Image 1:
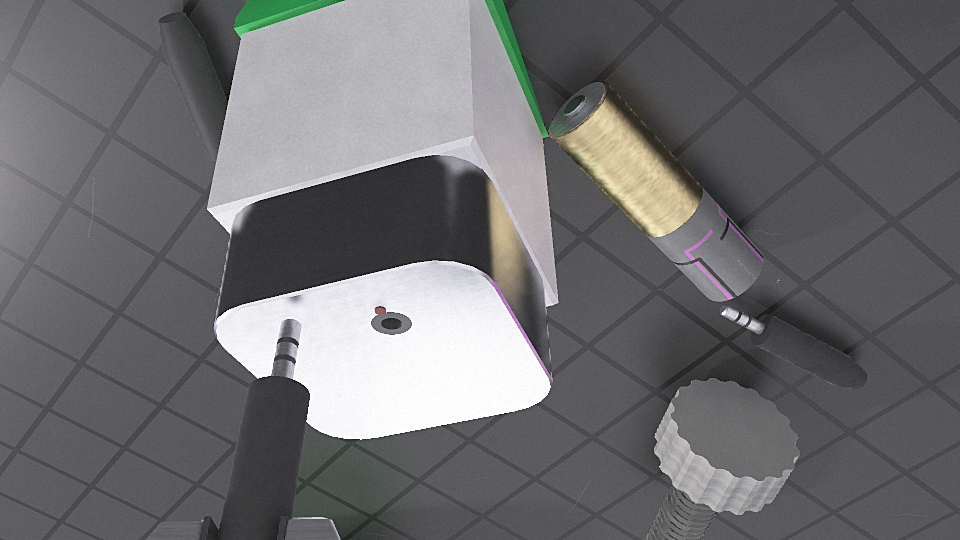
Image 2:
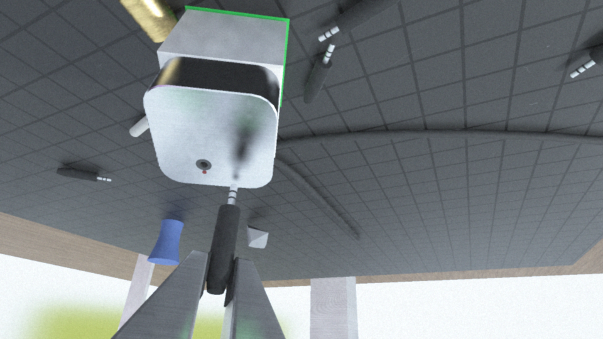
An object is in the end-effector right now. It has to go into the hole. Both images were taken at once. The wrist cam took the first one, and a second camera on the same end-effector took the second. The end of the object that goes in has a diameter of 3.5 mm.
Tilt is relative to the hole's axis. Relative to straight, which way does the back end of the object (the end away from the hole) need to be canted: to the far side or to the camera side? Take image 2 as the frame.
Camera side

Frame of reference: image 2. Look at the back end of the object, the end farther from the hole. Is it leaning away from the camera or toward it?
Away

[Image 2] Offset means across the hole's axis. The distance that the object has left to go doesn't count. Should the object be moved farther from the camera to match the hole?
No

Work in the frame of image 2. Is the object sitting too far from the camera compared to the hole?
Yes

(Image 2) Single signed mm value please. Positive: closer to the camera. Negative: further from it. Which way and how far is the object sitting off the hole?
-6

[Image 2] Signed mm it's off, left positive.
-16 mm

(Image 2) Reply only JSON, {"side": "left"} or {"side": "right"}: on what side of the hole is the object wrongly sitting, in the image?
{"side": "right"}
